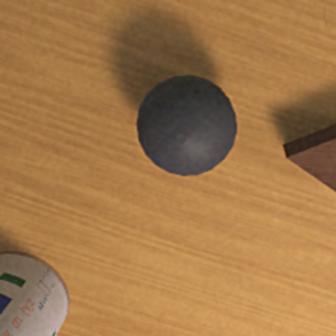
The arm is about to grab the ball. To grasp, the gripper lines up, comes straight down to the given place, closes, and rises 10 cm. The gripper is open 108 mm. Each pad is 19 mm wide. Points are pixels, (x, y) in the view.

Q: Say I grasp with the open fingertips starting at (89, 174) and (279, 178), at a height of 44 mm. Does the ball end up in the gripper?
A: No.
